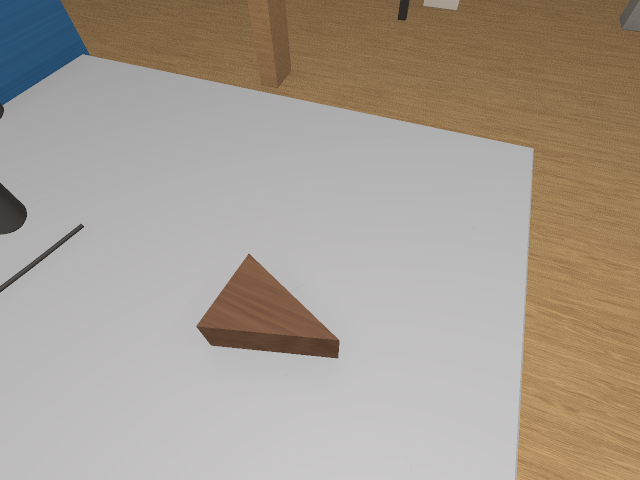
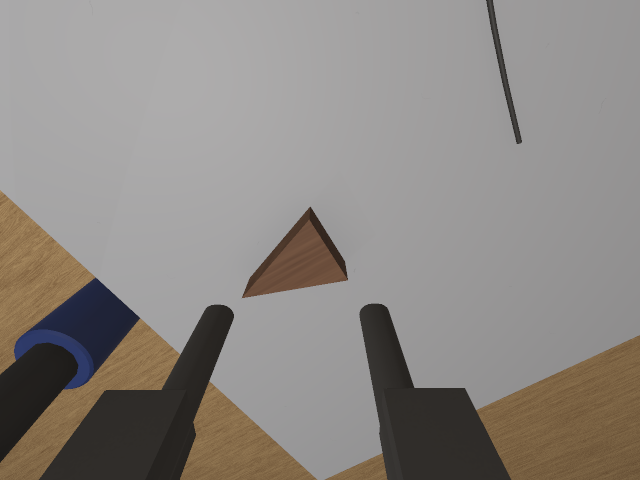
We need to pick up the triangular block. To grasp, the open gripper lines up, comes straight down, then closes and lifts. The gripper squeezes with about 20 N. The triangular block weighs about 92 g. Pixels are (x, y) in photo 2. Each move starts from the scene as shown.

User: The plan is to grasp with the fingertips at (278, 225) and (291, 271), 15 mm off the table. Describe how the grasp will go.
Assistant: A finger hits the triangular block on the way in.

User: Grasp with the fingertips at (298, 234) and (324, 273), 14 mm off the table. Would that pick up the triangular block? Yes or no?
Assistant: No
